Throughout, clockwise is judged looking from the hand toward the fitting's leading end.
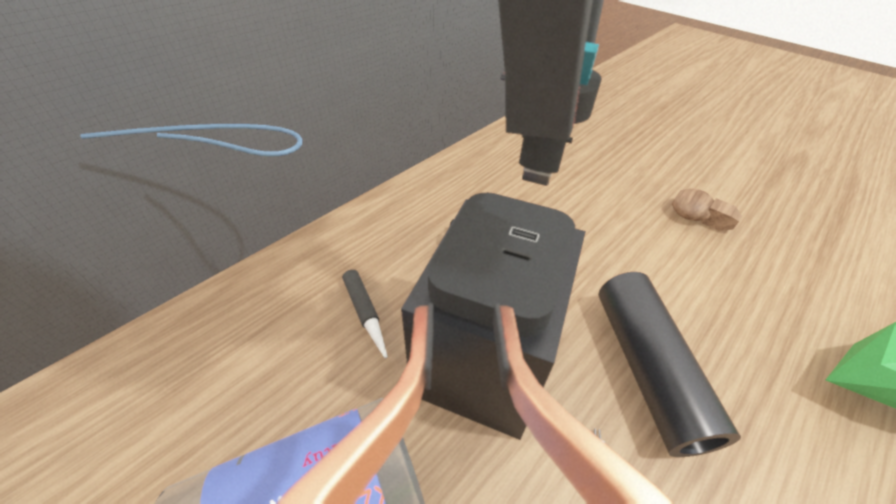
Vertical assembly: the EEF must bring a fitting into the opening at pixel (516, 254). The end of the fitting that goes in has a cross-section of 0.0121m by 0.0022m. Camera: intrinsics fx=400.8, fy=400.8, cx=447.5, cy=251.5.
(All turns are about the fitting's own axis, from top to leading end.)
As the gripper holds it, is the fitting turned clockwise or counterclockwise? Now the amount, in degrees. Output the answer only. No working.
0°
